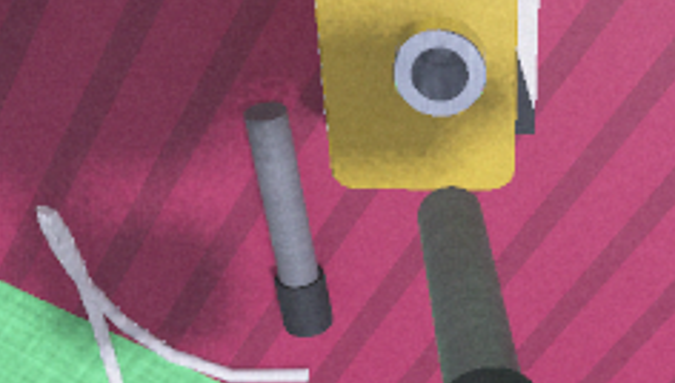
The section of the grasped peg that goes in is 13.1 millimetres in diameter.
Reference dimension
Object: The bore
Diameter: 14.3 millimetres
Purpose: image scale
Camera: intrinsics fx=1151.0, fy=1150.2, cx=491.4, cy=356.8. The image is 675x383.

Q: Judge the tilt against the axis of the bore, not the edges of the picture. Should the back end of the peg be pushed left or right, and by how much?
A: Left, 7°

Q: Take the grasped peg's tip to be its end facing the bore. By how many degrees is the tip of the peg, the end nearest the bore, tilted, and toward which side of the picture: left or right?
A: 7° to the left

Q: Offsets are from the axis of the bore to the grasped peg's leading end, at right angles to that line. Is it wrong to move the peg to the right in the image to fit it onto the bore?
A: Yes

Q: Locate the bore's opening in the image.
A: (439, 74)

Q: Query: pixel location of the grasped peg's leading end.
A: (449, 214)

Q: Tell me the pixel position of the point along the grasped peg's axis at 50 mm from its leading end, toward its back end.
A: (480, 368)

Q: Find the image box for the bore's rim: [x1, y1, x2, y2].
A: [410, 47, 468, 101]

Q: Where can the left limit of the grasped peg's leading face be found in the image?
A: (417, 214)

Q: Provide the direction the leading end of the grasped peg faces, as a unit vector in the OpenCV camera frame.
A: [-0.13, -0.61, 0.78]

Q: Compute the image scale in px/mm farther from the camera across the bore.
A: 3.8

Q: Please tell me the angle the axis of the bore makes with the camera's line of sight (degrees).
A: 25 degrees

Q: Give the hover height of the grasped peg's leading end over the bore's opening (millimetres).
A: 65.1 mm

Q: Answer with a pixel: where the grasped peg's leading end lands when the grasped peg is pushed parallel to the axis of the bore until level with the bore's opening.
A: (456, 75)

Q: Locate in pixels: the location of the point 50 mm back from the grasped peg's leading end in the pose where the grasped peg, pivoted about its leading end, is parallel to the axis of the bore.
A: (442, 372)

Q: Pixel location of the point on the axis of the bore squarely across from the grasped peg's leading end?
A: (428, 214)
